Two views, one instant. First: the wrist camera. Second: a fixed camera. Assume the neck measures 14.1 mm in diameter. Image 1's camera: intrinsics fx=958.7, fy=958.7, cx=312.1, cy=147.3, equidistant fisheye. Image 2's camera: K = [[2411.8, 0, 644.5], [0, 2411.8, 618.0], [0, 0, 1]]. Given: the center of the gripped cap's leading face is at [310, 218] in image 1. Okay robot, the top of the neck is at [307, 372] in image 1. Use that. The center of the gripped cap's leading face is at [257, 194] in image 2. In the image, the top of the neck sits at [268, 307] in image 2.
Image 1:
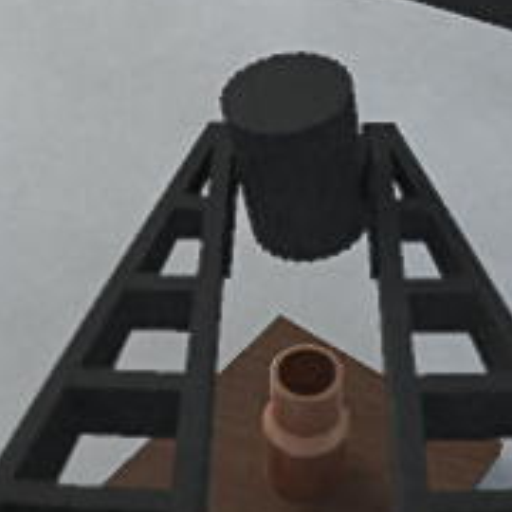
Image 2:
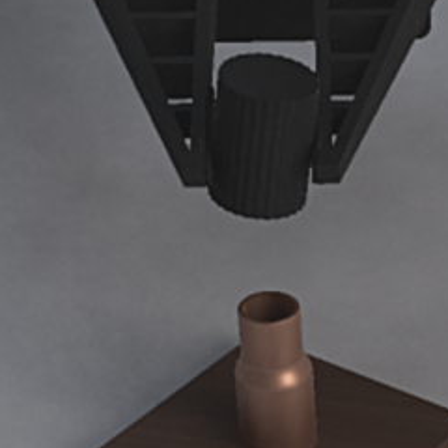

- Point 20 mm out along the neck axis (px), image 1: [308, 304]
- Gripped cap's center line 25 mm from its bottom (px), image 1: [288, 104]
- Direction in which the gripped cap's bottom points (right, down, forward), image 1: [0.14, 0.76, 0.64]
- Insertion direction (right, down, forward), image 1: [-0.02, 0.77, 0.64]
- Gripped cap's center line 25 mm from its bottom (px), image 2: [267, 88]
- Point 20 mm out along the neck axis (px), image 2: [262, 229]
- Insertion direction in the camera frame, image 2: [-0.04, 0.76, 0.64]
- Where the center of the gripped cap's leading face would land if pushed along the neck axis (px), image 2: [267, 326]
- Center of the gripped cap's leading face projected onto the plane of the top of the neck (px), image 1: [308, 339]

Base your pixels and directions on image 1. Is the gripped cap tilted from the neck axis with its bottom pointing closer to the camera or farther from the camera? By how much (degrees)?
0°

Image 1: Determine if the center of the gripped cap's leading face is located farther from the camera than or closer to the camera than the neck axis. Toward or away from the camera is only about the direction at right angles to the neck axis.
Farther

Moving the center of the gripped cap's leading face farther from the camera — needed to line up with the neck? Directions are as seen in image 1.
No

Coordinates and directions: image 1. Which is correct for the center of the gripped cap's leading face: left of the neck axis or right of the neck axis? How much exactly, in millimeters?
Right, 0.1 mm

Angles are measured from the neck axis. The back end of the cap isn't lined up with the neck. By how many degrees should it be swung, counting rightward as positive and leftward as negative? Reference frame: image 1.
+9°

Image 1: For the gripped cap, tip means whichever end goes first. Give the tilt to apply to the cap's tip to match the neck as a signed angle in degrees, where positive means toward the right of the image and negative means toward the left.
-9°

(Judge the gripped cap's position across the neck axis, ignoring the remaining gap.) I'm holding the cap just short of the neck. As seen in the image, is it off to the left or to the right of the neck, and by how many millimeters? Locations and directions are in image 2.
To the left, 0.6 mm

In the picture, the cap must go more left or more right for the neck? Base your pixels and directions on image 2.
More right
